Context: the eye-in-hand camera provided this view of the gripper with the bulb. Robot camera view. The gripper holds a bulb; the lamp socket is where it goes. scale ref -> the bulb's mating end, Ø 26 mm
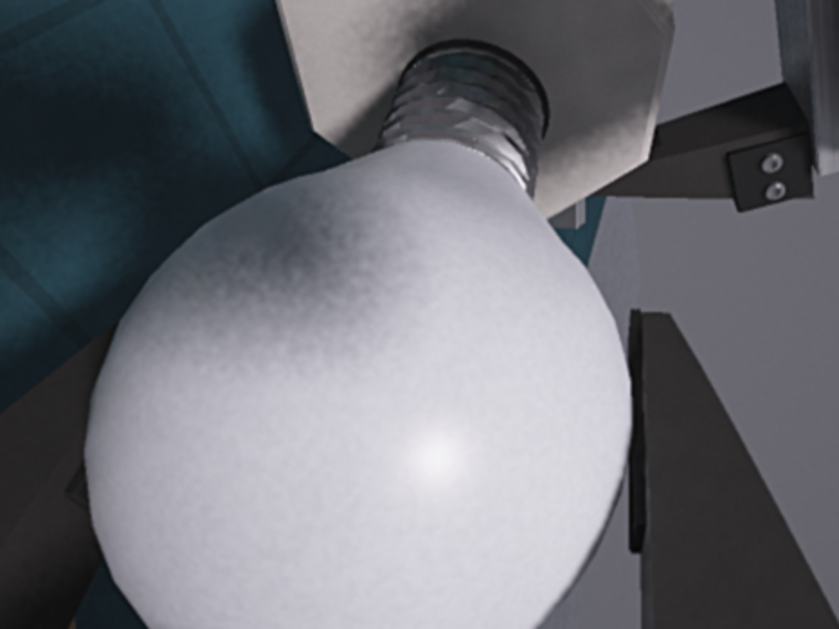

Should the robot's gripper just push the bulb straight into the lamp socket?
Yes. It's lined up and straight, so guide it straight in.
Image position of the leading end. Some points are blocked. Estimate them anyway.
(472, 110)
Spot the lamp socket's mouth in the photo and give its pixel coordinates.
(473, 109)
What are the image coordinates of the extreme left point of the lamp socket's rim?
(397, 85)
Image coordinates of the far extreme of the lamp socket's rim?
(458, 165)
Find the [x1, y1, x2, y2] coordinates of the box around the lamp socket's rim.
[397, 39, 549, 168]
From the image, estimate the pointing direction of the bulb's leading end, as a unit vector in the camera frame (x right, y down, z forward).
[0.06, -0.72, 0.69]
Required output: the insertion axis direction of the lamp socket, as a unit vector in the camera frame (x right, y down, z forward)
[0.06, -0.72, 0.69]
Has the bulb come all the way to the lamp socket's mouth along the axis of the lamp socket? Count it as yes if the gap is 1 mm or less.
yes
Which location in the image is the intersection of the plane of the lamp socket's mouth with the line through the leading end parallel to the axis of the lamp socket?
(472, 109)
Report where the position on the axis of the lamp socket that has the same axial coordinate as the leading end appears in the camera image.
(473, 110)
